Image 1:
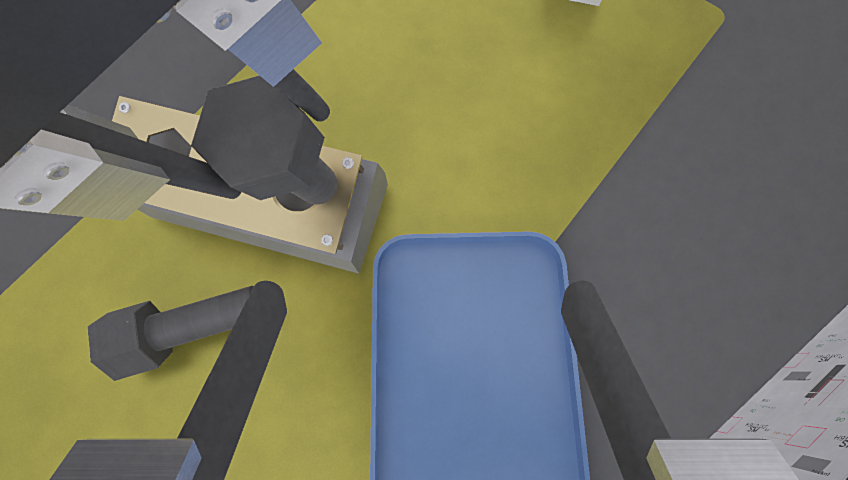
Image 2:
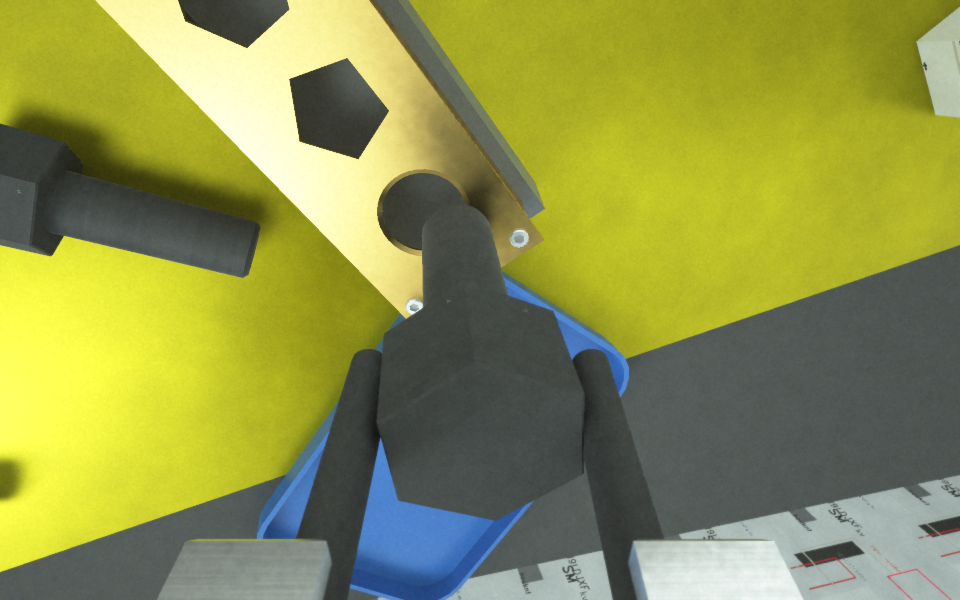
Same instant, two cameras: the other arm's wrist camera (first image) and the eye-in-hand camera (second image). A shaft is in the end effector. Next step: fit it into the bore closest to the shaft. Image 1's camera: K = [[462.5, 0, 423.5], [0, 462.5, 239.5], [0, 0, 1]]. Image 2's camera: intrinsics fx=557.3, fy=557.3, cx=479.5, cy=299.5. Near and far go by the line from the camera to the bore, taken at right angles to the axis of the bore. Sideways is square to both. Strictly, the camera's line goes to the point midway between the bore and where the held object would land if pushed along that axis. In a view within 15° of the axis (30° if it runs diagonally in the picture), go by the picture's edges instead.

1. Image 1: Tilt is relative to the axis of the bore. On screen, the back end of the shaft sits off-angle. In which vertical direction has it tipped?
Up
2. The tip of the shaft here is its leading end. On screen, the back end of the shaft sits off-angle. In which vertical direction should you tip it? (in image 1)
Down
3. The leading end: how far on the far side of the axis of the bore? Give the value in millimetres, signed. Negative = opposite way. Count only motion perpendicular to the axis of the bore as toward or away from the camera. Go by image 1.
-9
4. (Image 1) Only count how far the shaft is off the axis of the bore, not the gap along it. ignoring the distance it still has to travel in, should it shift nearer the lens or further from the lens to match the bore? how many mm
further from the lens, 9 mm
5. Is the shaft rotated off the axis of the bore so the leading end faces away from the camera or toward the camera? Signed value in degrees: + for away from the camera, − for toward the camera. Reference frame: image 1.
+1.1
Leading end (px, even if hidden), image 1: (318, 184)
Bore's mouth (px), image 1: (297, 187)
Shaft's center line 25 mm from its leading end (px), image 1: (302, 172)
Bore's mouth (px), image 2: (424, 214)
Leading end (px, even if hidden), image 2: (456, 234)
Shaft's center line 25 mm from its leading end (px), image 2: (462, 277)
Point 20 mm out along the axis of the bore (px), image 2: (421, 246)
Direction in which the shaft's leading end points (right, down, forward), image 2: [-0.10, -0.53, 0.84]
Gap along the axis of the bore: 1 mm
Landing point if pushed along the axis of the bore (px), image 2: (456, 233)
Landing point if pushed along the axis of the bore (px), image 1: (318, 185)
